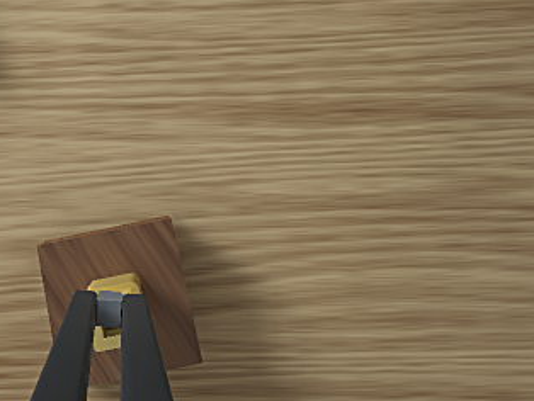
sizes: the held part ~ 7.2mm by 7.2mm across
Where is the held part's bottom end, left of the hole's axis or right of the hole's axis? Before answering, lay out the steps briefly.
Tip at (109, 302), hole at (113, 322)
Gap along the axis ≈ 0.6 mm
Pushed straight in, it lands at (109, 302)
Its miss has a component of 4.0 px left
Scale that way ≈ 3.12 px/mm
Offset = 4.0 / 3.12 = 1.3 mm
Answer: Left
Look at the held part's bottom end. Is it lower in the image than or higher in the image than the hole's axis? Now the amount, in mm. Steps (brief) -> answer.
Tip at (109, 302), hole at (113, 322)
Gap along the axis ≈ 0.6 mm
Pushed straight in, it lands at (109, 302)
Its miss has a component of 20.4 px up in the image
Scale that way ≈ 3.28 px/mm
Offset = 20.4 / 3.28 = 6.2 mm
Answer: 6.2 mm higher
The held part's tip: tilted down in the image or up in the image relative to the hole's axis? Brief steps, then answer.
Tip at (109, 302)
20 mm back along its center line: (109, 310)
If it were straight, that would be at (105, 317)
The difference has a component of 7.3 px up in the image
At about 3.72 px/mm, that's 7.3 / 3.72 = 2.0 mm
Its rear end leans asin(2.0 / 20) = 6° that way, so its tip points down in the image
Answer: Down
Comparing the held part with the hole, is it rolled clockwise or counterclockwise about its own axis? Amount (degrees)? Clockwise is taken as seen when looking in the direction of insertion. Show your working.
Across its tip, its midline runs from (98, 301) to (120, 303)
Matched to the hole, that would run from (98, 305) to (120, 300)
So it's rolled about 15° clockwise
Answer: 15 deg clockwise
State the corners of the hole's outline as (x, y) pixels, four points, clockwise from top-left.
(98, 312), (123, 307), (128, 333), (103, 338)
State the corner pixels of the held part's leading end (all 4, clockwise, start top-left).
(99, 290), (121, 291), (120, 315), (97, 313)
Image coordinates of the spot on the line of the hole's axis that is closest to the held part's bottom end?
(113, 323)
